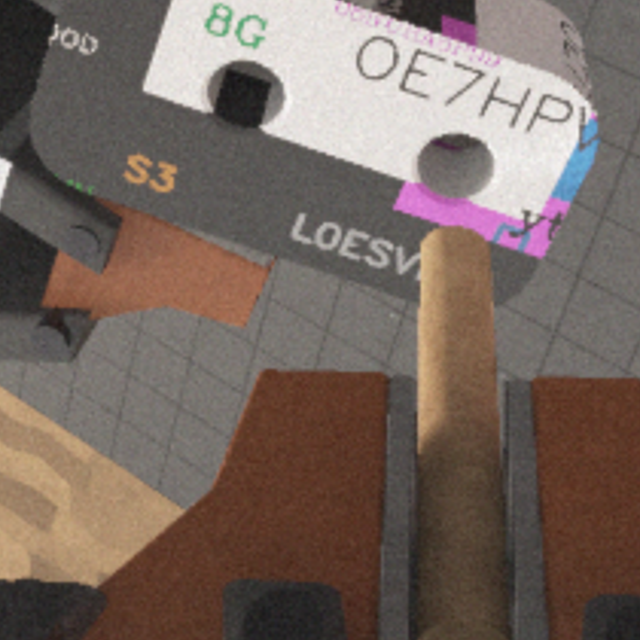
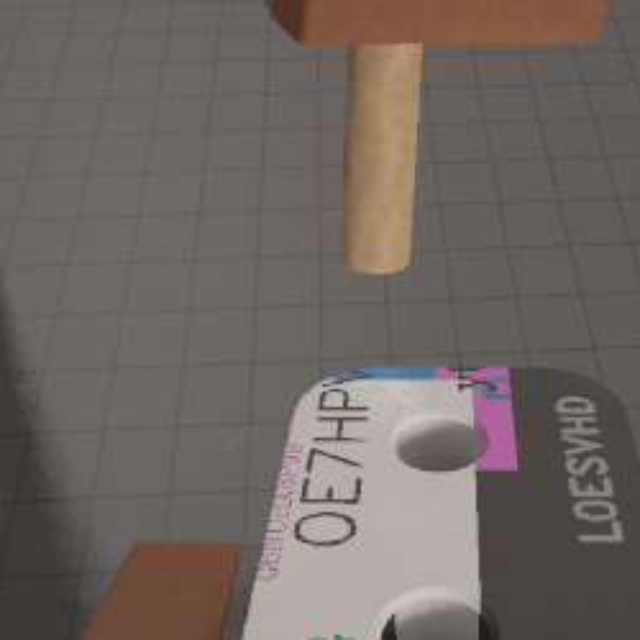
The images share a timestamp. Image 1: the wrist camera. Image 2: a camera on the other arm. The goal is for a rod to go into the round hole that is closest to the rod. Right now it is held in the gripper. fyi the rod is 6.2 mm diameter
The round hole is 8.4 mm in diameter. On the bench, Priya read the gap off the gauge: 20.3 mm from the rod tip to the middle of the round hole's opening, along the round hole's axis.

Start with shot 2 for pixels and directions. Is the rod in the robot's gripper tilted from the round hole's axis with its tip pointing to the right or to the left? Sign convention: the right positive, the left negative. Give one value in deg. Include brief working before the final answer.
Tip at [374, 258]
10 mm back along its center line: [379, 150]
If it were straight, that would be at [369, 151]
The difference has a component of 10.0 px to the right
At about 11.79 px/mm, that's 10.0 / 11.79 = 0.8 mm
Its back end leans asin(0.8 / 10) = 5° that way, so its tip points to the left
Answer: -5

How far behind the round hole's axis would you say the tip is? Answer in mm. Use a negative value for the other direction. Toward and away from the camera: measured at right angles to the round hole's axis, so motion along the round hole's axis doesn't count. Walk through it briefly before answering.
Shot 2: tip at [374, 258], round hole at [438, 440]
Shot 1: tip at [455, 251], round hole at [456, 169]
Let g be the gap along the axis, d the offset away from shot 2's camera, and s the offset to the right in shot 2
s ≈ -5.3 mm
In shot 2 it looks 15.2 mm out along the axis: 0.81 g + 0.58 d + 0.02 s = 15.2
In shot 1 it looks -0.1 mm across the axis (right is positive): 0.95 d - 0.32 s = -0.1
Solving: g = 20.3 mm, d = -1.9 mm
Answer: -1.9

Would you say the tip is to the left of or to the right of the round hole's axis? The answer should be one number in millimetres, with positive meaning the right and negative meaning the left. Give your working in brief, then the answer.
Tip at [374, 258], round hole at [438, 440]
Gap along the axis ≈ 20.3 mm
Pushed straight in, it lands at [382, 454]
Its miss has a component of 56.6 px to the left
Scale that way ≈ 10.6 px/mm
Offset = 56.6 / 10.6 = 5.3 mm
Answer: -5.3
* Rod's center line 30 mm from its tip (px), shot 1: [462, 569]
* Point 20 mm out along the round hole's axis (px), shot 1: [457, 299]
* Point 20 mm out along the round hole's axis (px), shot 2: [434, 249]
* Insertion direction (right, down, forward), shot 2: [0.04, 0.95, 0.31]
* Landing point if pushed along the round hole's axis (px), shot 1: [454, 123]
